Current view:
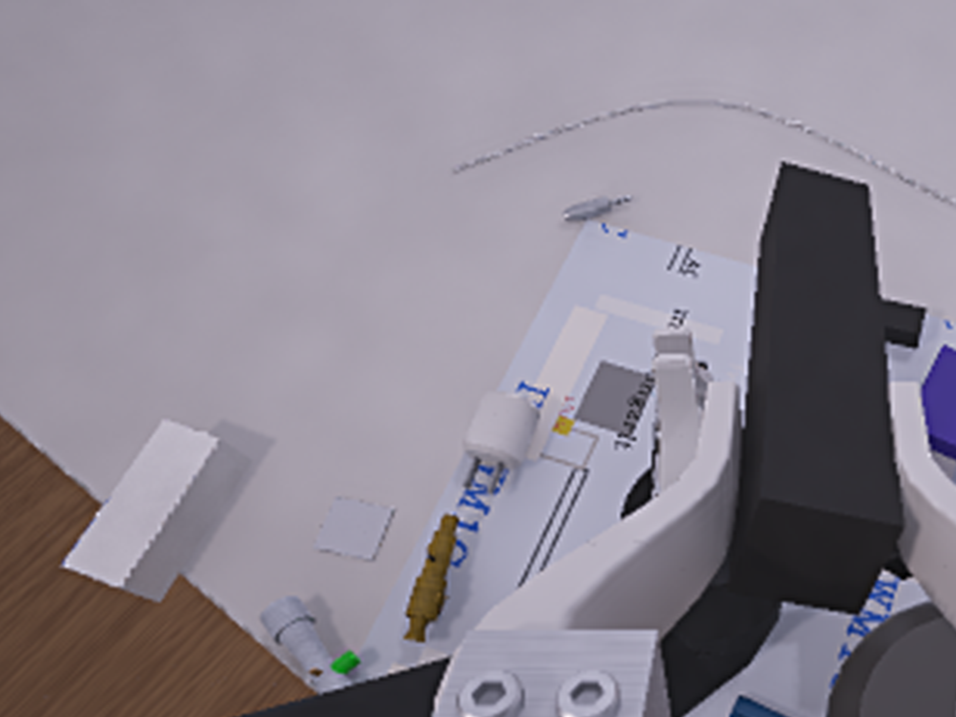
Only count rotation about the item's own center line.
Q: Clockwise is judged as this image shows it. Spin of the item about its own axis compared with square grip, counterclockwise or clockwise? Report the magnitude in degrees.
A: clockwise, 16°

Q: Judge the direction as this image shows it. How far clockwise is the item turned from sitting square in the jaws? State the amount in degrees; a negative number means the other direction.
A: 16
